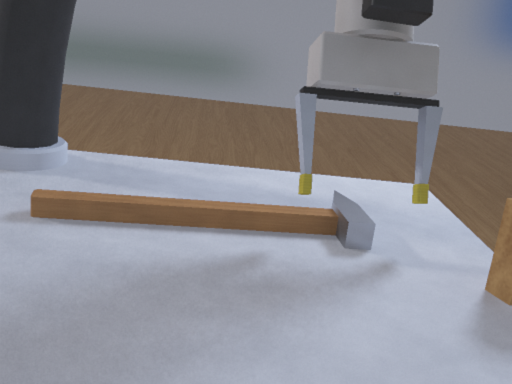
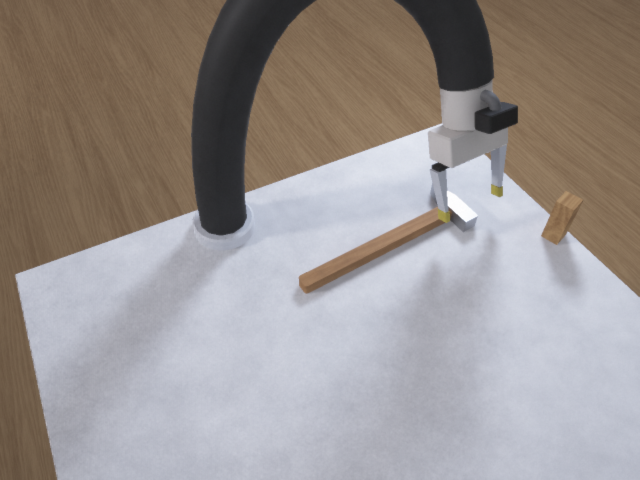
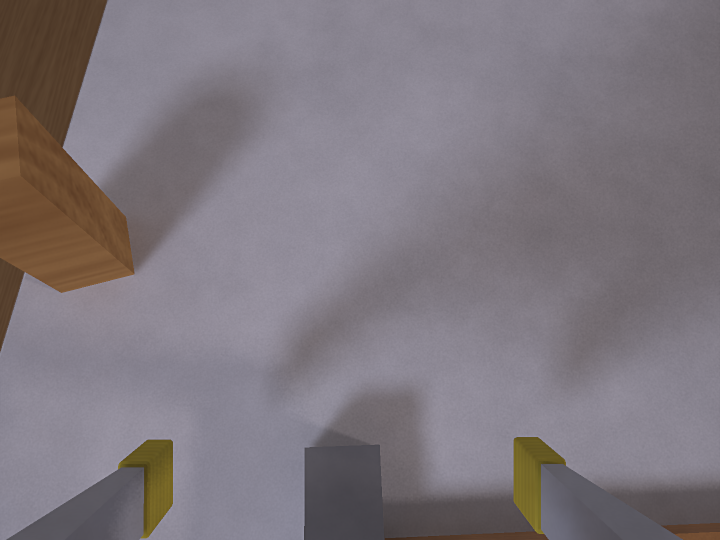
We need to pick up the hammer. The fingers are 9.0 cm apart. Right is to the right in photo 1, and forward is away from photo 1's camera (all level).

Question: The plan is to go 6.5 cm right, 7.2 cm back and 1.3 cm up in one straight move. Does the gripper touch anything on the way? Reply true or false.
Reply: true
